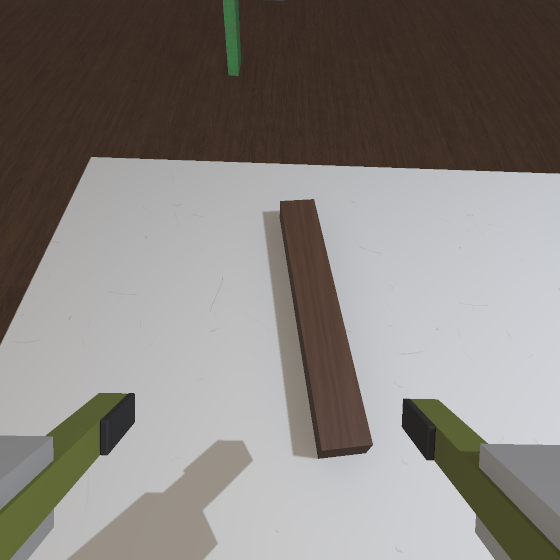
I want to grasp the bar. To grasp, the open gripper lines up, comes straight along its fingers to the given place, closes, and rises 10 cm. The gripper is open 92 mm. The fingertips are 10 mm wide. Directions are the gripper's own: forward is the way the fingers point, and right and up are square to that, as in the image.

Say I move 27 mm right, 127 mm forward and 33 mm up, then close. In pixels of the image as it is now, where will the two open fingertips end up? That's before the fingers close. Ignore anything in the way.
[243, 284] and [382, 288]

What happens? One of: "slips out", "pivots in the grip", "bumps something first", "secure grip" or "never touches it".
secure grip

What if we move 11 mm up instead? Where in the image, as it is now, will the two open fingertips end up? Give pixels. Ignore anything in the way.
[135, 374] and [403, 380]

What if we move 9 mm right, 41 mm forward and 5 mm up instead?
[187, 360] and [392, 364]

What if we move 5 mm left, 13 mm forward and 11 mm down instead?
[135, 423] and [378, 427]

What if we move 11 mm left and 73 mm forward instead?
[162, 353] and [336, 357]

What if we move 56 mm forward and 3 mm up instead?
[175, 356] and [365, 360]

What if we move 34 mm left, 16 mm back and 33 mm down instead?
[7, 529] and [305, 533]

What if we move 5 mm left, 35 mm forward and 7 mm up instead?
[152, 360] and [364, 364]
